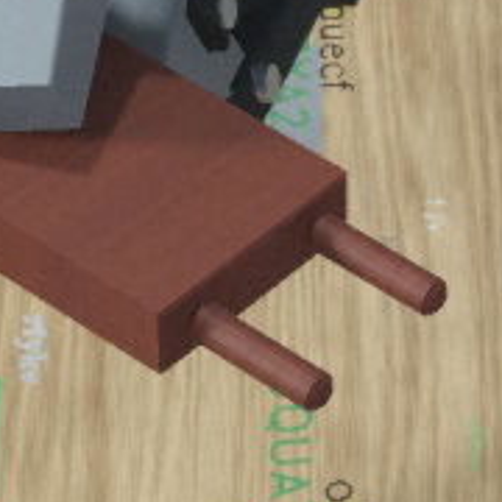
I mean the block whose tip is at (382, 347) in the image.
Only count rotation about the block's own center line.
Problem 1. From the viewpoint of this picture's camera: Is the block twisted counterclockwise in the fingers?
no

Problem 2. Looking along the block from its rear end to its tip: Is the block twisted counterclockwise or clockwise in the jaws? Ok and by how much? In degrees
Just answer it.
24 deg counterclockwise
